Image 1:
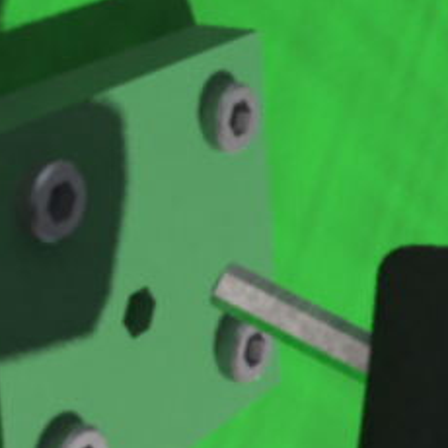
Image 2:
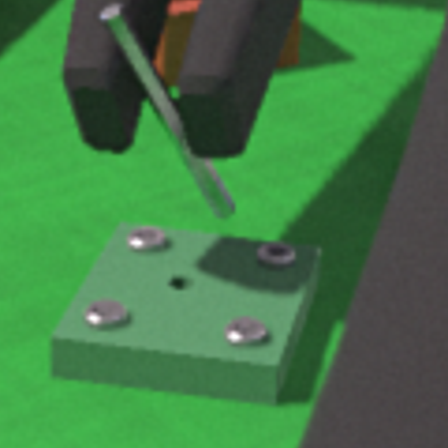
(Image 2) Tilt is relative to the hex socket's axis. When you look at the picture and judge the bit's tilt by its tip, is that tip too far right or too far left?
The tip is too far right.

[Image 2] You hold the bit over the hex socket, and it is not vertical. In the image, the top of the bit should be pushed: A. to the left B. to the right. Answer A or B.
B

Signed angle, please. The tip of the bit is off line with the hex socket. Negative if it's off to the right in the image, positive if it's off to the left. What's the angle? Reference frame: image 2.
-27°

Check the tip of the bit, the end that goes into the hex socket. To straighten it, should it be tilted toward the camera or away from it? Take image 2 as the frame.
Toward the camera

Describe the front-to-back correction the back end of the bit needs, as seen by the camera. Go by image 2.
Leaning away from the camera

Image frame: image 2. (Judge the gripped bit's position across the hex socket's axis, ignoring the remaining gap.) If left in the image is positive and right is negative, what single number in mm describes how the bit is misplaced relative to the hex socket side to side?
-6 mm

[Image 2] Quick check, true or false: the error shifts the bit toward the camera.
False
